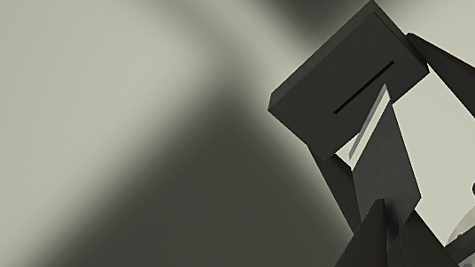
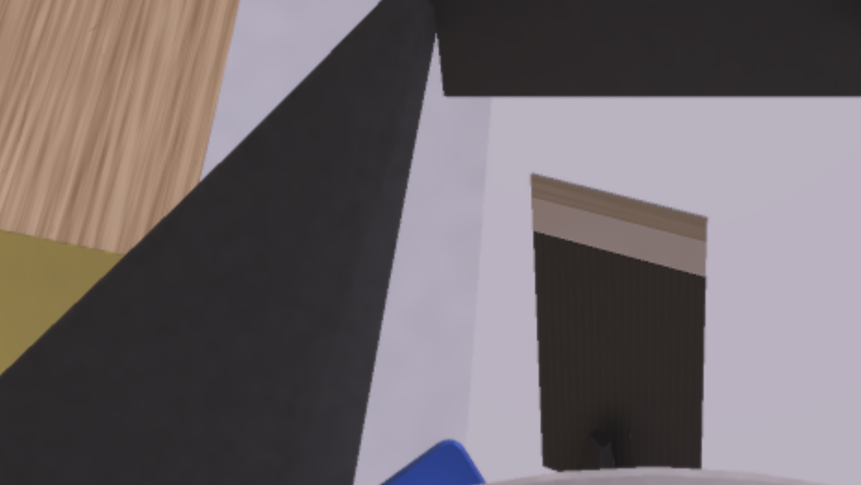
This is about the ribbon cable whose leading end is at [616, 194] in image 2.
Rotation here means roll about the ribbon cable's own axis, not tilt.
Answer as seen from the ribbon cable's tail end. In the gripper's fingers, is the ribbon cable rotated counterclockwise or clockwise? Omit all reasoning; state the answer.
clockwise
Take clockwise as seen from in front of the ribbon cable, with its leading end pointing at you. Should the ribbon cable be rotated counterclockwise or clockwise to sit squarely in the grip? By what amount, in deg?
29 degrees clockwise
